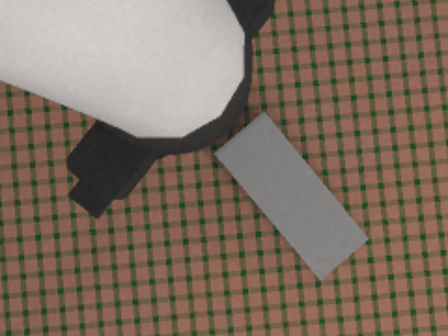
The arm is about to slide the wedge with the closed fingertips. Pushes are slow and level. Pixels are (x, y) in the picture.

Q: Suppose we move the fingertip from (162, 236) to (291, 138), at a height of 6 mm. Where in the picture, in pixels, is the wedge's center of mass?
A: (278, 180)

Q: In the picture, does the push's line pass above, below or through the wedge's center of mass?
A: Above it

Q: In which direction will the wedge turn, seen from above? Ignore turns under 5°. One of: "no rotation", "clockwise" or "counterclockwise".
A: clockwise
